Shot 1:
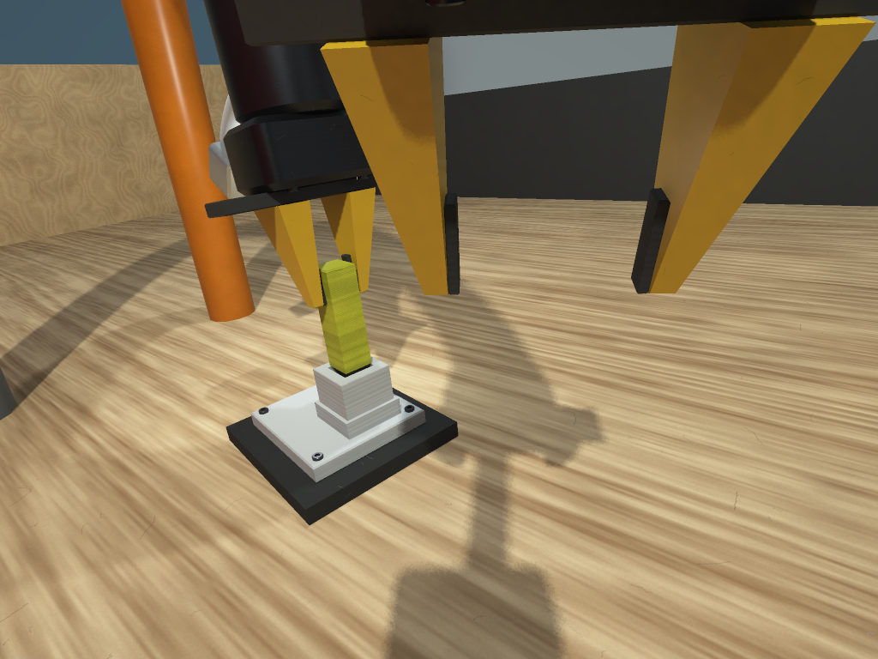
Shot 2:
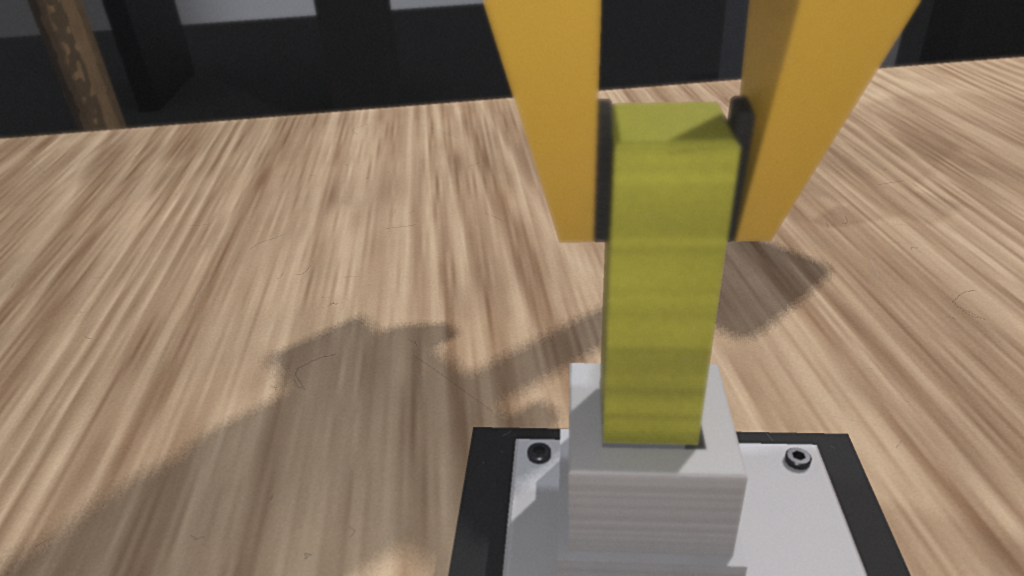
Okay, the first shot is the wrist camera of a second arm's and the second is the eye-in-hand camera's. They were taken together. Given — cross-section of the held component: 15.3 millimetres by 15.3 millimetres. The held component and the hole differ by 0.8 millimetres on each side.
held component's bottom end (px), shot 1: (350, 365)
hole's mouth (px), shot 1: (350, 366)
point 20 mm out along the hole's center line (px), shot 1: (344, 330)
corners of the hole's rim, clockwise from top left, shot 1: (327, 367), (355, 356), (373, 365), (344, 377)
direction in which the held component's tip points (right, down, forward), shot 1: [0.10, 0.92, 0.38]
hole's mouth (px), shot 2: (649, 413)
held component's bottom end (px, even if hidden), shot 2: (646, 414)
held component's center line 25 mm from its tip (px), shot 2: (656, 293)
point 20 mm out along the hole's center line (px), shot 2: (656, 319)
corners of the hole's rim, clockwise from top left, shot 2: (599, 380), (692, 381), (706, 449), (602, 447)
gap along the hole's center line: 0.3 mm
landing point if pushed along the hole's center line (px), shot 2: (646, 415)
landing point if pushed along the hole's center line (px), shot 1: (351, 365)
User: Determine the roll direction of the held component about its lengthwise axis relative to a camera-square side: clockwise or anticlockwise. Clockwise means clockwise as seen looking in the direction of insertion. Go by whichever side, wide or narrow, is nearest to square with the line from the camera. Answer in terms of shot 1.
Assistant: anticlockwise
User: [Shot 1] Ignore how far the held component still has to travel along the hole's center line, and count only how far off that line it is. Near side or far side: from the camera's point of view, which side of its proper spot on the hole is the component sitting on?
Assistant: Far side
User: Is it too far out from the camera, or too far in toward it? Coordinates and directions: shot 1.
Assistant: Too far out from the camera, 0.8 mm.
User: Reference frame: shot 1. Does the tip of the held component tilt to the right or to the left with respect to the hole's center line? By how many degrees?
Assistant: 1 degree right
